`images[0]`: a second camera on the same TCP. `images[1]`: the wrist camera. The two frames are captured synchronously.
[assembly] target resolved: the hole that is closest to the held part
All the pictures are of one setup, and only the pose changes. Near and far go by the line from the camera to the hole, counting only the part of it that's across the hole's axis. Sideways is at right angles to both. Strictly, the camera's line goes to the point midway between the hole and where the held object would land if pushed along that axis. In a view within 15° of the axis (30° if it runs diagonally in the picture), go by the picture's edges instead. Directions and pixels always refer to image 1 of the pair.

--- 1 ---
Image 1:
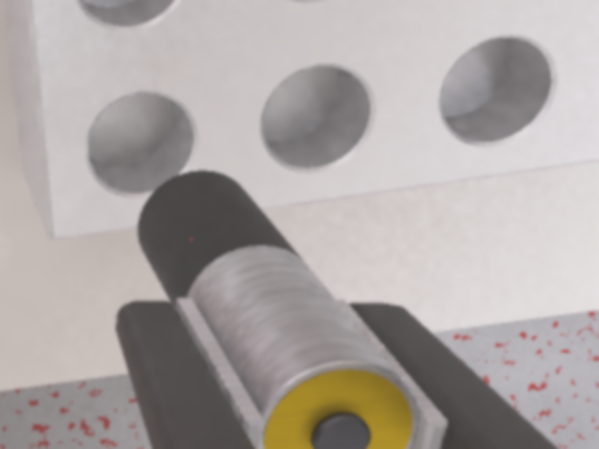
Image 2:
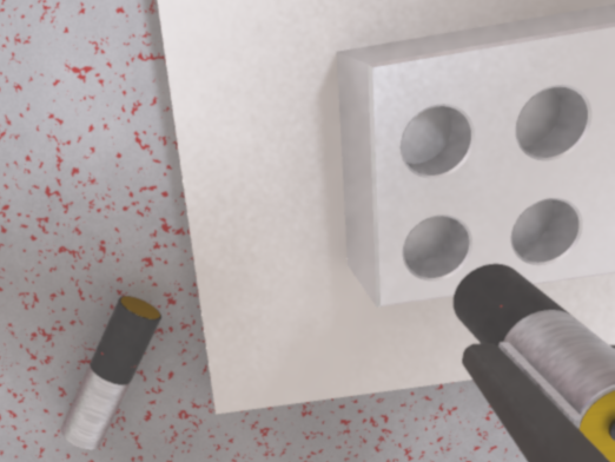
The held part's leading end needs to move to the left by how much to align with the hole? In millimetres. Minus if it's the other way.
0

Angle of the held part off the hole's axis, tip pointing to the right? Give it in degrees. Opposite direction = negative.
0

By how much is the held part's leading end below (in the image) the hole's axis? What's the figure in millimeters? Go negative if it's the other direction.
0

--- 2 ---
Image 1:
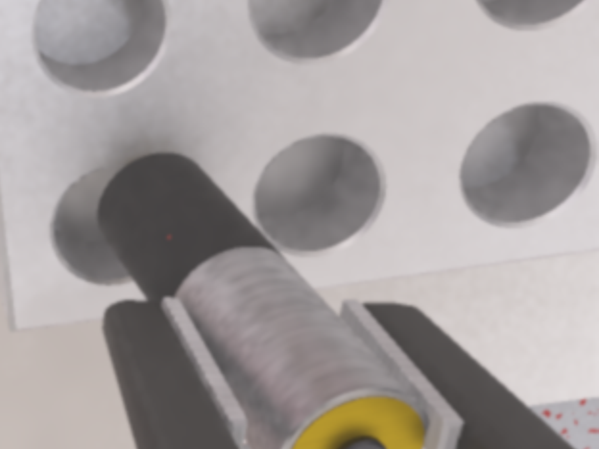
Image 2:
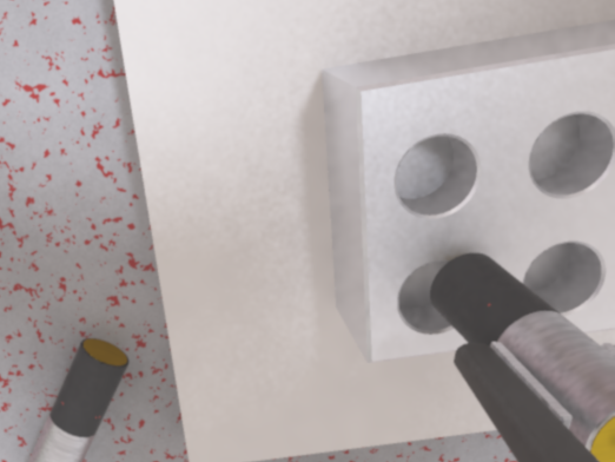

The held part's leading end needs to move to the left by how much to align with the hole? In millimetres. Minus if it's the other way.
5

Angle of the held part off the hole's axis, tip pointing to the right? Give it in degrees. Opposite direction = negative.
-4

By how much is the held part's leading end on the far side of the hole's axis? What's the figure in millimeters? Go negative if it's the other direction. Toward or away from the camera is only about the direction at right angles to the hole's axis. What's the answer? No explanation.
-1

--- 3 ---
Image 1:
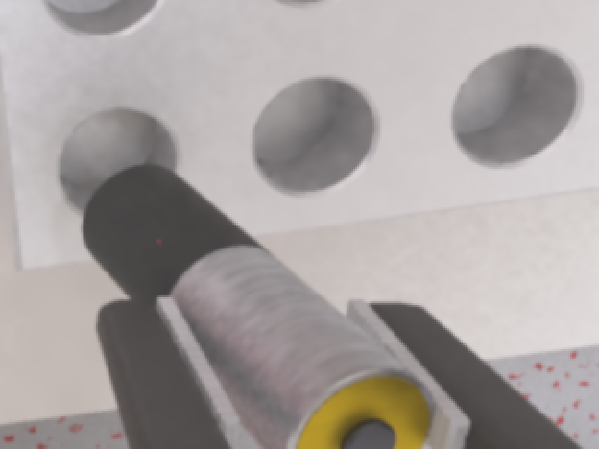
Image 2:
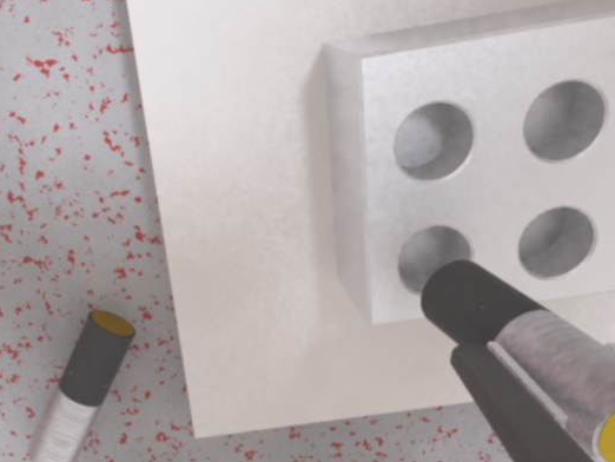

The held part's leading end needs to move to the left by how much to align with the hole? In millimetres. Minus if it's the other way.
-1

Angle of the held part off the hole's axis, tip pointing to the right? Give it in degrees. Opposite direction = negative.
-8

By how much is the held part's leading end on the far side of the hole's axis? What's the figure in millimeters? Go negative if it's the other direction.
2
